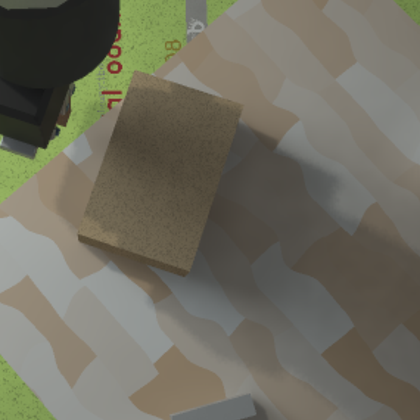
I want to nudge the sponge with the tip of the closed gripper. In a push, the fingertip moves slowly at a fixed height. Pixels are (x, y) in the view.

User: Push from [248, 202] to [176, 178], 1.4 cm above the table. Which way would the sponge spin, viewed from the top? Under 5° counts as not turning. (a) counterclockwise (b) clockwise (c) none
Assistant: c
